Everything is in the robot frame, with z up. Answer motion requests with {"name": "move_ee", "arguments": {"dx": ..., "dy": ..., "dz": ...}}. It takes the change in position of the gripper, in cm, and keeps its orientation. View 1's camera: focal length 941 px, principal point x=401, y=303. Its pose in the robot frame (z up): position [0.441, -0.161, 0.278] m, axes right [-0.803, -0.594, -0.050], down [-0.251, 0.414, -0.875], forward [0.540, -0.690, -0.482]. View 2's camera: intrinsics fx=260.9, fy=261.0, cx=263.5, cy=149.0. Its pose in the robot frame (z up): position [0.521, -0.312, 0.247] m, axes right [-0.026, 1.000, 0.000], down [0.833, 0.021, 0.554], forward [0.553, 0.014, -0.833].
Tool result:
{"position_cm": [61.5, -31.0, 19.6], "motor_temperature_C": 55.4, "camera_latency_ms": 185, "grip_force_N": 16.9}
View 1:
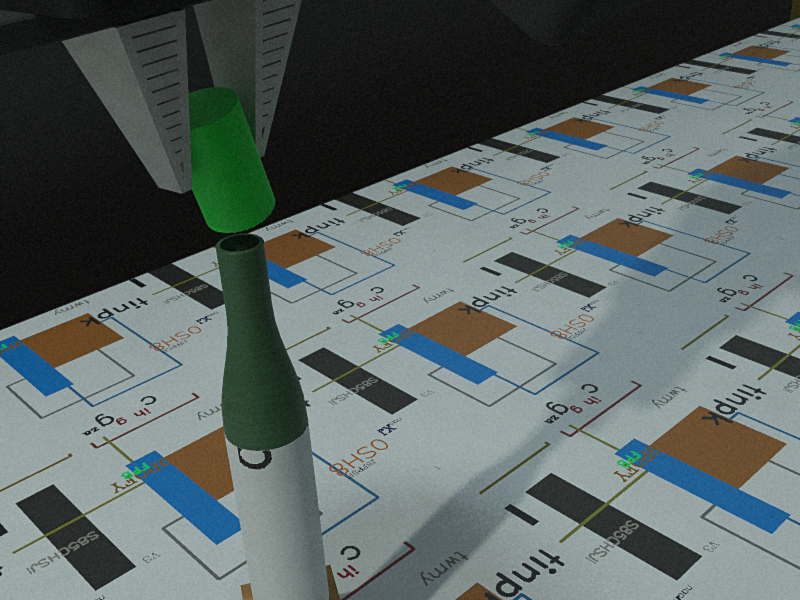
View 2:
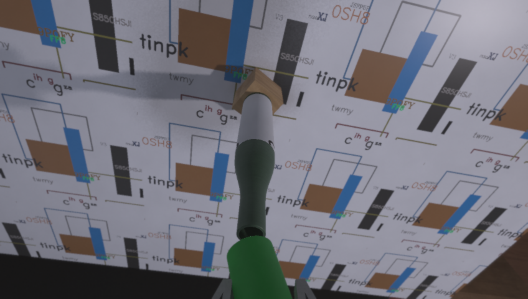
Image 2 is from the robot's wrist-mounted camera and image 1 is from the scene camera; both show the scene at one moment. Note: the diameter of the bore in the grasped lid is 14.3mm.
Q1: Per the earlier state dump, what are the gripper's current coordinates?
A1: [61.5, -31.0, 19.6]
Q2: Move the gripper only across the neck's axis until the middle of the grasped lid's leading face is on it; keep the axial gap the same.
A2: {"name": "move_ee", "arguments": {"dx": 0.2, "dy": 0.0, "dz": 0.0}}
